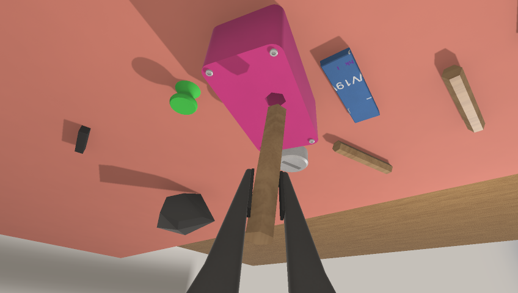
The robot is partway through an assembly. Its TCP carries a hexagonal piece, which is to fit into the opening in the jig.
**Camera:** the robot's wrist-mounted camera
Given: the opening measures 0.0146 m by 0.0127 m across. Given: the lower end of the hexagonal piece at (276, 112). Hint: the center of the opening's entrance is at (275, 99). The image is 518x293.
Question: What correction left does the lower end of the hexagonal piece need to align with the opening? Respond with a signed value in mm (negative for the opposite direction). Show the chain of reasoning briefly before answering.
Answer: Leading end at (276, 112), opening at (275, 99)
Gap along the axis ≈ 15.7 mm
Pushed straight in, it lands at (277, 94)
Its miss has a component of 1.7 px right
Scale that way ≈ 1.5 px/mm
Offset = 1.7 / 1.5 = 1.1 mm
So: 1.1
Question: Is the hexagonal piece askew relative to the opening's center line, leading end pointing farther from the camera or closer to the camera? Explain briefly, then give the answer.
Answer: Leading end at (276, 112)
50 mm back along its center line: (267, 176)
If it were straight, that would be at (274, 185)
The difference has a component of 7.2 px closer to the camera
At about 0.89 px/mm, that's 7.2 / 0.89 = 8.1 mm
Its rear end leans asin(8.1 / 50) = 9° that way, so its leading end points farther from the camera
So: Farther
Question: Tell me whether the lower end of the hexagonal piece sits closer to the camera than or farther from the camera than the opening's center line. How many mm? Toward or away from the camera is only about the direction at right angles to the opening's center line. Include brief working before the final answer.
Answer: Leading end at (276, 112), opening at (275, 99)
Gap along the axis ≈ 15.7 mm
Pushed straight in, it lands at (277, 94)
Its miss has a component of 5.8 px closer to the camera
Scale that way ≈ 1.08 px/mm
Offset = 5.8 / 1.08 = 5.4 mm
So: Closer, 5.4 mm
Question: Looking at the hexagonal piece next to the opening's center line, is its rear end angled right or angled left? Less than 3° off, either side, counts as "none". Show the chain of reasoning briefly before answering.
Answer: Leading end at (276, 112)
50 mm back along its center line: (267, 176)
If it were straight, that would be at (274, 185)
The difference has a component of 6.7 px left
At about 1.98 px/mm, that's 6.7 / 1.98 = 3.4 mm
Its rear end leans asin(3.4 / 50) = 4° that way, so its leading end points right
So: Left
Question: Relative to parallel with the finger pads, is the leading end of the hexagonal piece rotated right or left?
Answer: Right
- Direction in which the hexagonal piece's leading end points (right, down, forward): [0.14, -0.72, 0.68]
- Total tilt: 10°
